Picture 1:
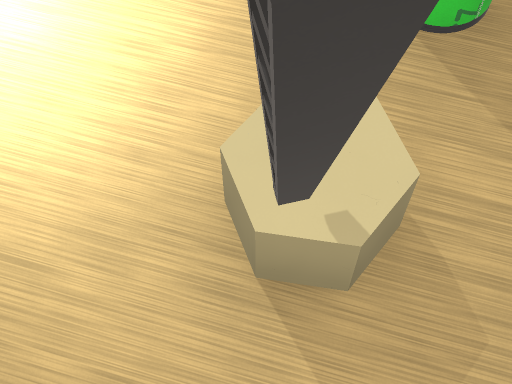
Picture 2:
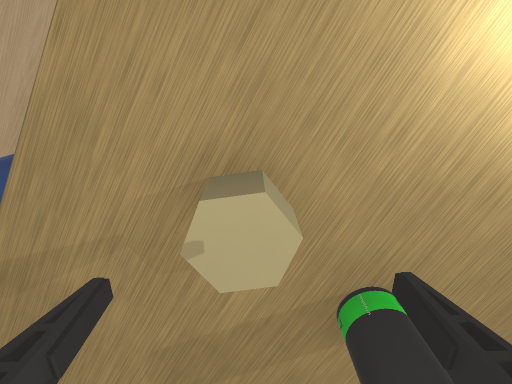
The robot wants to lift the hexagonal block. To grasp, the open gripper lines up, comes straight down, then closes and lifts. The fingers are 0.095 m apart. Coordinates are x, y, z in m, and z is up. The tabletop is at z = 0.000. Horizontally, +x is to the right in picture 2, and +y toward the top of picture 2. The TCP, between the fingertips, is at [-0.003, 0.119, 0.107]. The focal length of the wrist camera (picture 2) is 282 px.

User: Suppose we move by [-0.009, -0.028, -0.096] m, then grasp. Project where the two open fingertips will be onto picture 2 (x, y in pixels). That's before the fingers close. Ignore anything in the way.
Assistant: [170, 227] and [307, 225]

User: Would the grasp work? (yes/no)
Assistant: yes

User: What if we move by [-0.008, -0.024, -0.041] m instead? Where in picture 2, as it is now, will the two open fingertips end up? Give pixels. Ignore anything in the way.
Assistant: [141, 272] and [330, 268]
